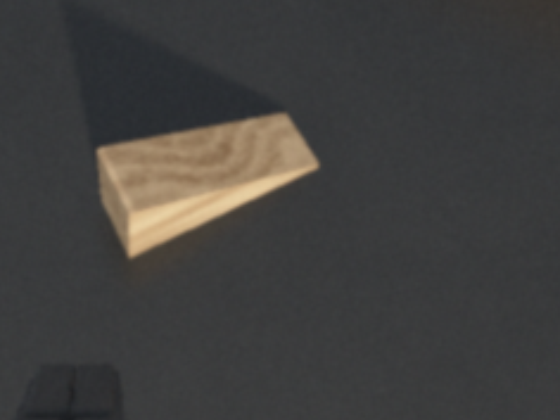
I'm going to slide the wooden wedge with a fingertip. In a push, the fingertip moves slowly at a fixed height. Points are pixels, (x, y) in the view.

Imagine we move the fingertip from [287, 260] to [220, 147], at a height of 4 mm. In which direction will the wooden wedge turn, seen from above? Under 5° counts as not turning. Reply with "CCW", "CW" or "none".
CCW
